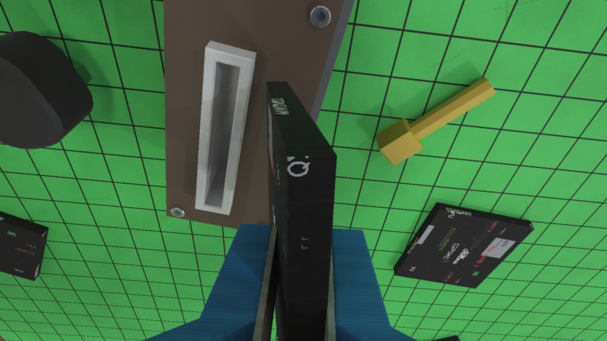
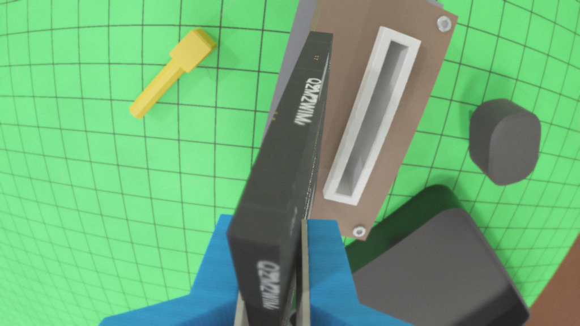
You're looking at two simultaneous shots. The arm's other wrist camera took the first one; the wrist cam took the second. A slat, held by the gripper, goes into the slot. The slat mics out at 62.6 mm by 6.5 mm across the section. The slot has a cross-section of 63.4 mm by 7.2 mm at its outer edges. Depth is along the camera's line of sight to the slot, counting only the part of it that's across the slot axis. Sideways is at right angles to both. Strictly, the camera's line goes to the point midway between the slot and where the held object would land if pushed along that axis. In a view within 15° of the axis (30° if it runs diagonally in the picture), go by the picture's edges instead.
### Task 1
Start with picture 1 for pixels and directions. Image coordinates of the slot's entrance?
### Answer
[219, 147]
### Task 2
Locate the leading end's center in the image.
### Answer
[277, 173]
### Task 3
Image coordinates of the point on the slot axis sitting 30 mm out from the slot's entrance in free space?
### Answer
[194, 205]
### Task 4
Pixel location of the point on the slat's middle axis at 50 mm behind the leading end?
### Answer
[294, 265]
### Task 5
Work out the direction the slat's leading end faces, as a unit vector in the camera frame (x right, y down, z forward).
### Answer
[-0.17, -0.38, 0.91]
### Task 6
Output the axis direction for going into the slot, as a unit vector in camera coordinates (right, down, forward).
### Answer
[0.02, -0.63, 0.78]
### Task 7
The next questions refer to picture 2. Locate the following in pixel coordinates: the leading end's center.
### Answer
[314, 121]
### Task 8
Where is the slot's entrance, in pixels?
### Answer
[371, 124]
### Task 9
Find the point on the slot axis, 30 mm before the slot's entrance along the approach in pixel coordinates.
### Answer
[393, 160]
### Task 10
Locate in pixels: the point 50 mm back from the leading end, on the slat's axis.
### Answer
[282, 250]
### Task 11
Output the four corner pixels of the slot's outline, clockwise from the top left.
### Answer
[391, 40], [409, 47], [351, 197], [335, 193]
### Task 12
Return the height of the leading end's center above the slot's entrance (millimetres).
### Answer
9.4 mm
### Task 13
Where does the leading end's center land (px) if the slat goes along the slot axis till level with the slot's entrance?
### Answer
[312, 112]
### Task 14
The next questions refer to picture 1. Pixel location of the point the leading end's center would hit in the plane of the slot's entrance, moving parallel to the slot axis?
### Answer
[280, 157]
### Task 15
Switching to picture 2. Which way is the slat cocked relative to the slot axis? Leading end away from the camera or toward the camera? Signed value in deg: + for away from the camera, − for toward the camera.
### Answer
-10
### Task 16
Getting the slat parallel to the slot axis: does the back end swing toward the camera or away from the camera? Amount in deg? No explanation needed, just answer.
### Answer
Toward, 10°
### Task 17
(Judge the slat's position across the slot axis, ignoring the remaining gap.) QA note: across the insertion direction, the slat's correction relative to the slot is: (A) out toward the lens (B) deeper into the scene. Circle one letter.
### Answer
B
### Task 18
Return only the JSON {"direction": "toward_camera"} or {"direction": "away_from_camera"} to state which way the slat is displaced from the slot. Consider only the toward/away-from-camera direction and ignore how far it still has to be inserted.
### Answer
{"direction": "toward_camera"}
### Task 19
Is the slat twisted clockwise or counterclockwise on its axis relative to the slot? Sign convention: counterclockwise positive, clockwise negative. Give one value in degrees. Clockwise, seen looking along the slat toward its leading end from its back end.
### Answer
12
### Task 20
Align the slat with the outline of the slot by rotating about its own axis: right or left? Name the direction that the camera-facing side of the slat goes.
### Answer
Right
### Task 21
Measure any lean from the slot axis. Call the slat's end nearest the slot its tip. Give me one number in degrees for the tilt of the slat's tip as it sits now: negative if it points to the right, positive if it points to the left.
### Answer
-17°
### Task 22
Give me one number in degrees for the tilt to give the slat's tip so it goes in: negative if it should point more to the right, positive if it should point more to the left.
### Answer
+17°
